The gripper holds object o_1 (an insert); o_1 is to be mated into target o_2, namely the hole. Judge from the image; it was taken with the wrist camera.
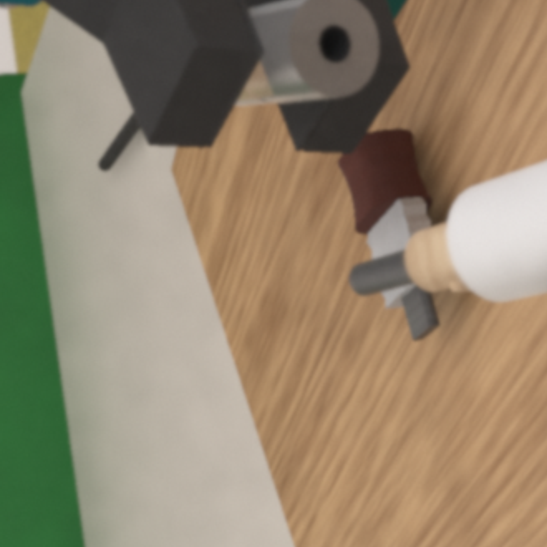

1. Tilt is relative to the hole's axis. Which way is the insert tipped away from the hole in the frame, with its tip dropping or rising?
dropping
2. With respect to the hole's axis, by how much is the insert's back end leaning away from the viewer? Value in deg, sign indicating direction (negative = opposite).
3
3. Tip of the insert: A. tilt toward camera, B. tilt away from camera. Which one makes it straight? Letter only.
B
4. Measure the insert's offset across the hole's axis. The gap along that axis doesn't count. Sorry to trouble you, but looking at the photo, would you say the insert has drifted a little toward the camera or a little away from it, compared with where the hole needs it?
away
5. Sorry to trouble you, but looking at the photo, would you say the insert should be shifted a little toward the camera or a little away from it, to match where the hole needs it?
toward
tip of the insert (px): (362, 279)
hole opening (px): (334, 43)
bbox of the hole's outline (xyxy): [318, 24, 350, 63]
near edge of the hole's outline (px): (318, 43)
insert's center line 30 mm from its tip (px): (538, 229)
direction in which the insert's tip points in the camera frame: [-0.56, 0.21, 0.80]
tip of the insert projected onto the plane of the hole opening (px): (355, 278)
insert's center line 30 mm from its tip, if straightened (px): (533, 304)
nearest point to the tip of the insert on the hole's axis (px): (341, 42)
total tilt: 14°
